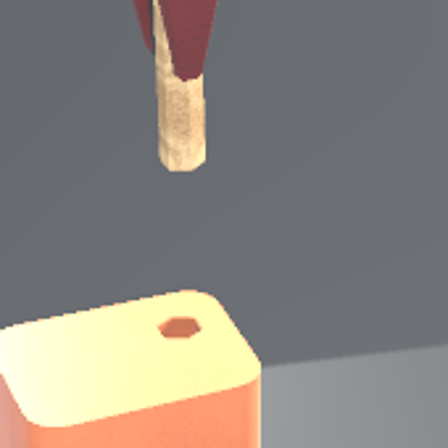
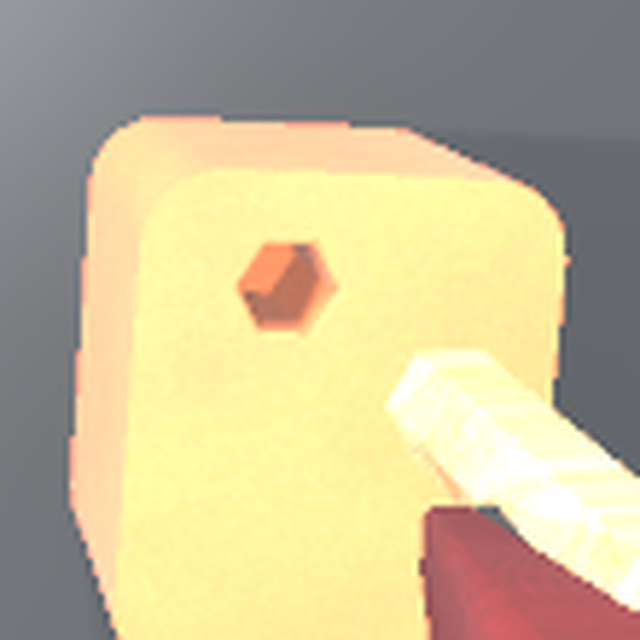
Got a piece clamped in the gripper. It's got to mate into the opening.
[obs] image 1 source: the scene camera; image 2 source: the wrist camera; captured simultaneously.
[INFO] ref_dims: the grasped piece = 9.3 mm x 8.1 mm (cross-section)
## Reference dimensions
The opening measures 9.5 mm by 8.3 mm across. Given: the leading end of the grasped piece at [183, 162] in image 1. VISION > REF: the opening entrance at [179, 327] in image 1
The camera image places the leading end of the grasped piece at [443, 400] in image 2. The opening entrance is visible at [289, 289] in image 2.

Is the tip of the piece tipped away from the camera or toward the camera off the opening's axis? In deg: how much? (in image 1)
away, 3°
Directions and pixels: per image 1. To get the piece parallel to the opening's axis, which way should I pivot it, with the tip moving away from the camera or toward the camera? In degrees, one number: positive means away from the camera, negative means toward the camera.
-3
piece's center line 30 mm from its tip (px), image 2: [591, 540]
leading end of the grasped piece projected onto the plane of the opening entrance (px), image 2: [320, 290]
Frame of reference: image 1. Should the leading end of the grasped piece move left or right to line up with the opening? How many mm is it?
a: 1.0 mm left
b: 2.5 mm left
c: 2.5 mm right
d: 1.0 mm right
a
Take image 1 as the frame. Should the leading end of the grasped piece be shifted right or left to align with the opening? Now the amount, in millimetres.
left, 1.0 mm
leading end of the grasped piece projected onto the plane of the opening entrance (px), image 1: [184, 334]
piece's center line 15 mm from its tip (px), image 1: [180, 100]
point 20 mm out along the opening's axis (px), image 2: [337, 336]
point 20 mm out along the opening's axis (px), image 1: [178, 247]
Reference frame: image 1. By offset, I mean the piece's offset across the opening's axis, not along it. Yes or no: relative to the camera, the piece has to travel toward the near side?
No
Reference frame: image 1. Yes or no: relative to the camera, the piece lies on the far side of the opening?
No
